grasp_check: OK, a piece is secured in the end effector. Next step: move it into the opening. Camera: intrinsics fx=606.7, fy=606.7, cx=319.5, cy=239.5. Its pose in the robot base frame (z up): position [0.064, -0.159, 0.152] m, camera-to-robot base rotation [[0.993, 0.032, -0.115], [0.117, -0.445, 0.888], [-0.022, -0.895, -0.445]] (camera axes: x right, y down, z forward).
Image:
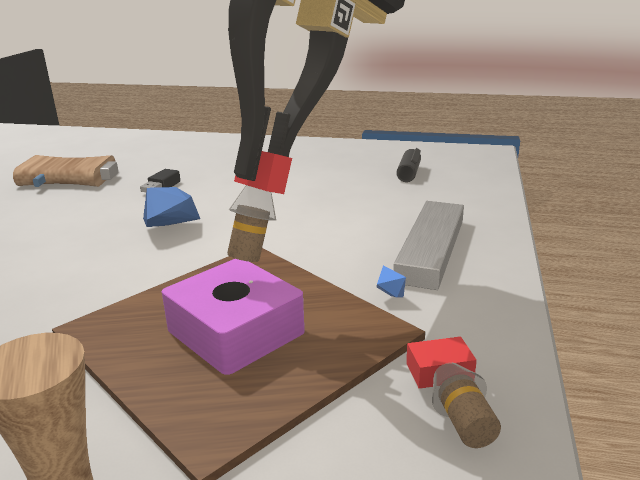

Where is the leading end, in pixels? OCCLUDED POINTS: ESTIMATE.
(243, 257)
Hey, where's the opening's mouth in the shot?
(231, 291)
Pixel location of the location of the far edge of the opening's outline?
(230, 281)
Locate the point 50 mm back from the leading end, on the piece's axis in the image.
(265, 155)
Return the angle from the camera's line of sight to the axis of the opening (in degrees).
59°
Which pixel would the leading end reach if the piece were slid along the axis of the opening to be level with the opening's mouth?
(245, 281)
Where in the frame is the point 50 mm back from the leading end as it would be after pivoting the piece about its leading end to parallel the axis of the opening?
(234, 158)
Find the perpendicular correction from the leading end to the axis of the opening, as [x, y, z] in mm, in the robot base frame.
[-4.7, -9.3, 0.0]
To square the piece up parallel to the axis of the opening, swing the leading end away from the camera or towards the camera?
away
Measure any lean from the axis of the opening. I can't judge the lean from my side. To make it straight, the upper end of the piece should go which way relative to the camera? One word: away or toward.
toward
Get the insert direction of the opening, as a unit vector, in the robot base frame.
[0.00, 0.00, -1.00]
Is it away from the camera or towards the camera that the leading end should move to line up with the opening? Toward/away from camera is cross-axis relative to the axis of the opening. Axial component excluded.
towards
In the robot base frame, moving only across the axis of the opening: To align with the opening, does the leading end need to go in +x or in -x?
-x
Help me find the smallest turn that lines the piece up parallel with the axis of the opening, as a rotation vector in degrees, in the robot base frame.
[21, -12, 0]
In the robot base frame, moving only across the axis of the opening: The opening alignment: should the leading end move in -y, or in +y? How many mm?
-y, 9 mm
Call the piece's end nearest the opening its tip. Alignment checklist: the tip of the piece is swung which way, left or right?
left
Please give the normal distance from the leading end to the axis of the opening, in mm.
10 mm
